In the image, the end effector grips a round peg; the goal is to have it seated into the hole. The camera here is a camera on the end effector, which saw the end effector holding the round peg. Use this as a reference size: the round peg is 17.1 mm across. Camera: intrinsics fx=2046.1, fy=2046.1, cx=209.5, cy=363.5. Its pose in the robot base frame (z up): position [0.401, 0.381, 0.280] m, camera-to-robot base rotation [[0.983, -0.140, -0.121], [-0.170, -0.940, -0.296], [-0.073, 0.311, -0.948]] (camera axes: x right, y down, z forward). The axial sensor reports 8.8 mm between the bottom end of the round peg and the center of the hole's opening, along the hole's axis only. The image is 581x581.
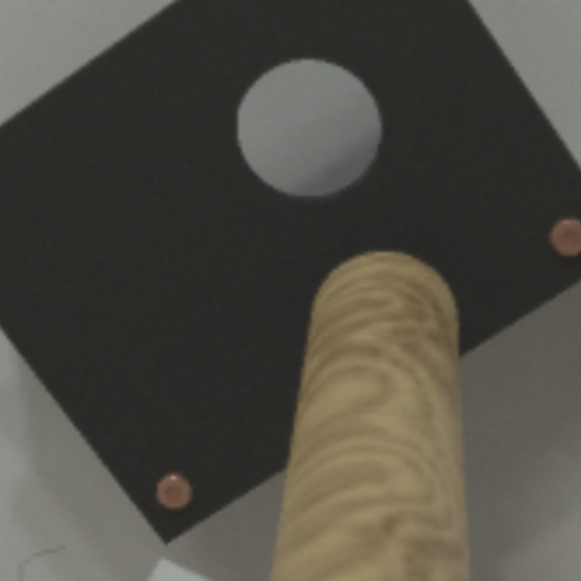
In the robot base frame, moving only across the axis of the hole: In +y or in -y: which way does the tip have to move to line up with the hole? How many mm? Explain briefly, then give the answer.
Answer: Move right ≈ -9.5 mm, along [0.99, -0.17, 0.00]
Move down in the image ≈ -20.6 mm, along [-0.17, -0.99, 0.00]
y: -9.5 × -0.17 + -20.6 × -0.99 = 22.0 mm
Answer: 22.0 mm +y
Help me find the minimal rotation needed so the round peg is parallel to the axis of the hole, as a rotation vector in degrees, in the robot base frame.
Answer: [-2, 2, 0]
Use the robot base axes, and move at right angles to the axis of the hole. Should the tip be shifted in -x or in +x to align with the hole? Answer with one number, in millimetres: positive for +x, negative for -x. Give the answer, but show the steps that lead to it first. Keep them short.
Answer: Move right ≈ -9.5 mm, along [0.99, -0.17, 0.00]
Move down in the image ≈ -20.6 mm, along [-0.17, -0.99, 0.00]
x: -9.5 × 0.99 + -20.6 × -0.17 = -5.9 mm
Answer: -5.9
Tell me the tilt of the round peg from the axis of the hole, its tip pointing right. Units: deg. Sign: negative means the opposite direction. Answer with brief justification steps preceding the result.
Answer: Tip at [384, 321]
50 mm back along its center line: [374, 495]
If it were straight, that would be at [388, 475]
The difference has a component of 13.0 px left
At about 10.59 px/mm, that's 13.0 / 10.59 = 1.2 mm
Its back end leans asin(1.2 / 50) = 1° that way, so its tip points right
Answer: 1
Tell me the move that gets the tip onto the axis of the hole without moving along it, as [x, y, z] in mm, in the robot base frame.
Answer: [-5.9, 21.9, 0.0]
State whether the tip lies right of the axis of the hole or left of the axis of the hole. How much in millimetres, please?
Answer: 9.5 mm right
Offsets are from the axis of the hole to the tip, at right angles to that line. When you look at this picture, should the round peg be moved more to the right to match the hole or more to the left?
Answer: left
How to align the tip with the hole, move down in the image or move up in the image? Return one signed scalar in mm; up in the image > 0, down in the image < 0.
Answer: 20.6
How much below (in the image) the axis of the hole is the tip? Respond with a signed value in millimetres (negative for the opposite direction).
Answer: 20.6
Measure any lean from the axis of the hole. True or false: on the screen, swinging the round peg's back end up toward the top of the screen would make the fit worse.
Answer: False
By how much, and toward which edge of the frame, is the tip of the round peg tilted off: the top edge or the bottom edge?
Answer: 2° toward the top edge
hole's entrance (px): [308, 132]
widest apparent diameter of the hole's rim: 146 px
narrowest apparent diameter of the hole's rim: 143 px
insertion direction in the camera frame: [0.07, -0.31, 0.95]
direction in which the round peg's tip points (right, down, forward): [0.10, -0.35, 0.93]
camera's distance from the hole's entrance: 24.5 cm
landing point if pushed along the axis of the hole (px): [383, 300]
